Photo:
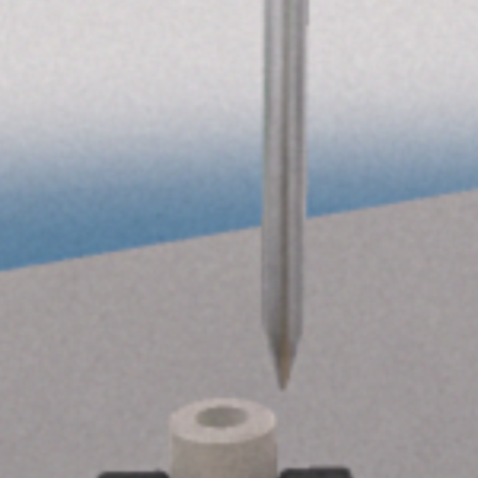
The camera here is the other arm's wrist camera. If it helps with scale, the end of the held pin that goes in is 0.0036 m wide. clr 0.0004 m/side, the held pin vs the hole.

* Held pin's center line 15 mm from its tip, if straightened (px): (279, 211)
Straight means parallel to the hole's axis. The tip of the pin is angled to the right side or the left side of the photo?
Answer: It is angled to the left side.
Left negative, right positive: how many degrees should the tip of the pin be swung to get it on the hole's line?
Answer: 2°
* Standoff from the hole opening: 1 mm
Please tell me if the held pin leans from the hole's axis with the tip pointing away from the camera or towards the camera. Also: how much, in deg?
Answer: 14° towards
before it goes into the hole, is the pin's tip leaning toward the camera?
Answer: yes
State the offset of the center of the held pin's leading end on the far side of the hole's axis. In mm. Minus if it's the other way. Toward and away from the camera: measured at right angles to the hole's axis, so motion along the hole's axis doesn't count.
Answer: 3
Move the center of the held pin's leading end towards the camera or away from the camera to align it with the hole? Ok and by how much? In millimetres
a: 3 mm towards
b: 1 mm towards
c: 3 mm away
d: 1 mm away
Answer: a
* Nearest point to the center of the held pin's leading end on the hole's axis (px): (221, 404)
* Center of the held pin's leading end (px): (282, 389)
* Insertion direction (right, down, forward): [0.02, 0.94, 0.34]
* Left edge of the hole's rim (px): (194, 417)
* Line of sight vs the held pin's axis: 82°
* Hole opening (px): (221, 417)
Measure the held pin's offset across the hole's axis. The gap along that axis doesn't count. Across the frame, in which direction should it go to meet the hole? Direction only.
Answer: left
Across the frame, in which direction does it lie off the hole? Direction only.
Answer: right
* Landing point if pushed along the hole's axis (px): (283, 402)
